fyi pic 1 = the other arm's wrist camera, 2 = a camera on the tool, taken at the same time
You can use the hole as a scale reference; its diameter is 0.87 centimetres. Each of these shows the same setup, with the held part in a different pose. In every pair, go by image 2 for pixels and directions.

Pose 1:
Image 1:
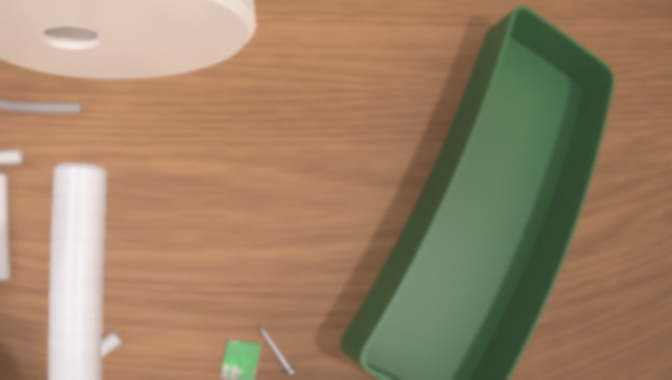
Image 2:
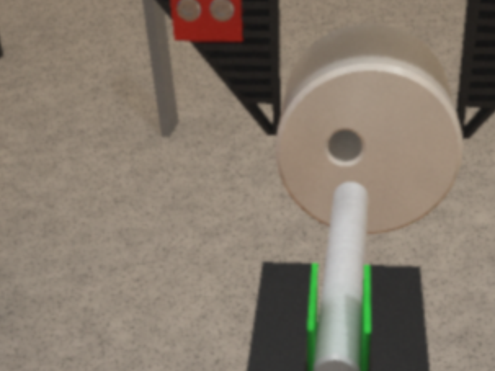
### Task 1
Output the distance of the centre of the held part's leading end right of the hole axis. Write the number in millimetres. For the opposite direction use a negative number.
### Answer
2
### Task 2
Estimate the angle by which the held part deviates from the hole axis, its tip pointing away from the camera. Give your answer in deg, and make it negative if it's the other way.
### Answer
-0.7
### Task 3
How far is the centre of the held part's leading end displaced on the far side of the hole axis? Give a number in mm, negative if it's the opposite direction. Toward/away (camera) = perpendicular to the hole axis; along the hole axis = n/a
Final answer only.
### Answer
3

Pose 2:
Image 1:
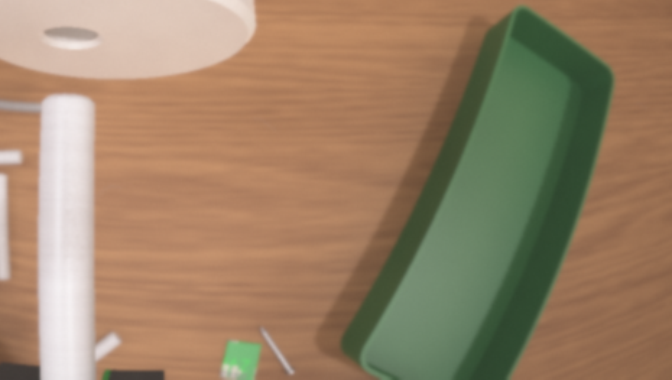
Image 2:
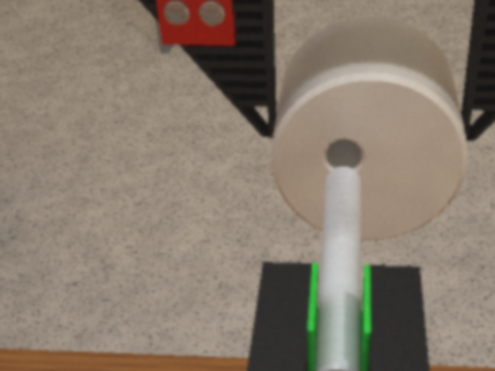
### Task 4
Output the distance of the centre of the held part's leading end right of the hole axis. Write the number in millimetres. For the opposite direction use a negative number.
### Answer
0
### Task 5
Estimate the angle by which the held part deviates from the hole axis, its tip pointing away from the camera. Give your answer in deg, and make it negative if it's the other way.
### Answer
0.0
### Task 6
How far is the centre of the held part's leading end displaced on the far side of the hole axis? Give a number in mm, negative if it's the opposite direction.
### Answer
0

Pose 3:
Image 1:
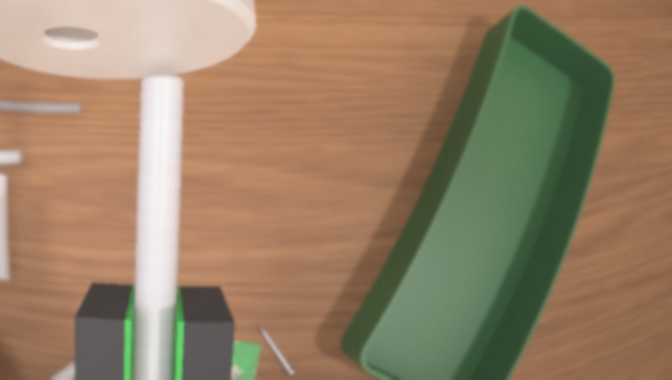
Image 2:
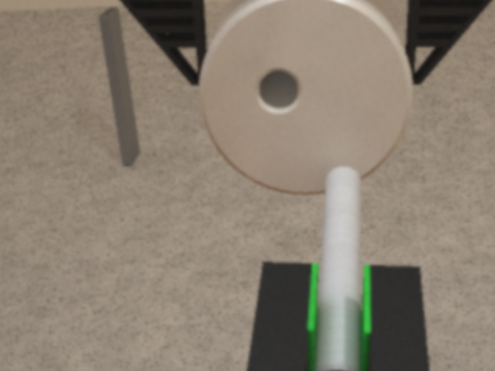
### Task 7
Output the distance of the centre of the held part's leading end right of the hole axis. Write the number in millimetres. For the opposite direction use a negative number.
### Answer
14
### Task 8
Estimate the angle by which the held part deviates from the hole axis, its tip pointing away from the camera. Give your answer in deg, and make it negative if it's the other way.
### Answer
-8.5
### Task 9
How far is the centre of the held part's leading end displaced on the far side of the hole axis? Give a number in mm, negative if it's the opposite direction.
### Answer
21

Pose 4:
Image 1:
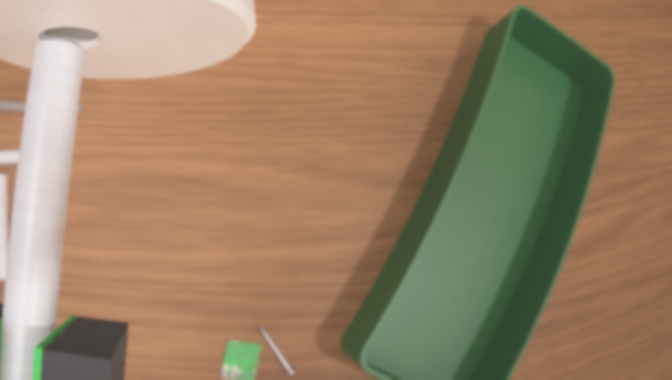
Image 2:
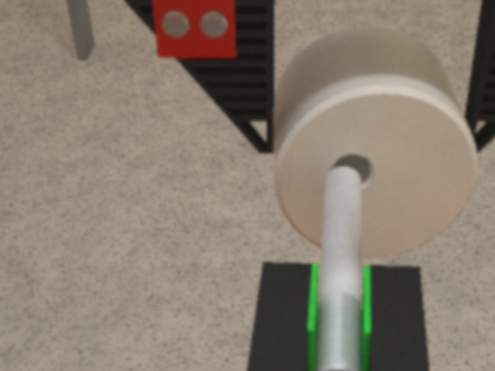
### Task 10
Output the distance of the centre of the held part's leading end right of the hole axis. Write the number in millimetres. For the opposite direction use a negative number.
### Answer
-2
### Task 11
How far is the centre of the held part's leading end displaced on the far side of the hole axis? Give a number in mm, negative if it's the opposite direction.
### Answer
1

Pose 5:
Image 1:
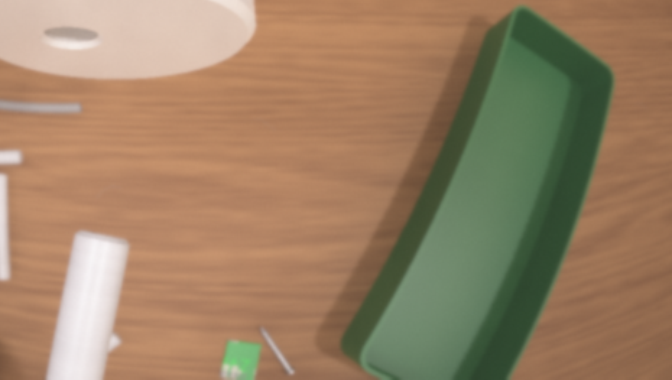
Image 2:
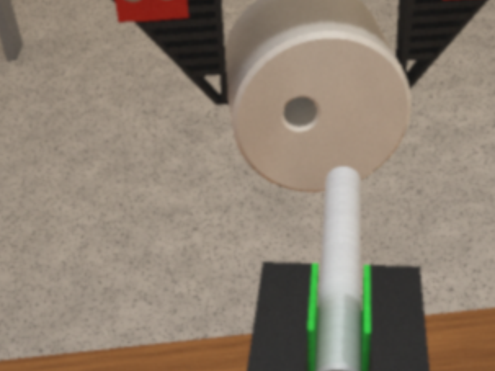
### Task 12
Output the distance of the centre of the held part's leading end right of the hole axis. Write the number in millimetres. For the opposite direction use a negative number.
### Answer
5
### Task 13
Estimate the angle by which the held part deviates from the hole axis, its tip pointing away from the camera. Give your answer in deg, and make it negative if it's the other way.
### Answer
3.8
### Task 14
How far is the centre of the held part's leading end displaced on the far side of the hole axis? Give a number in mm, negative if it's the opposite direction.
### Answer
2
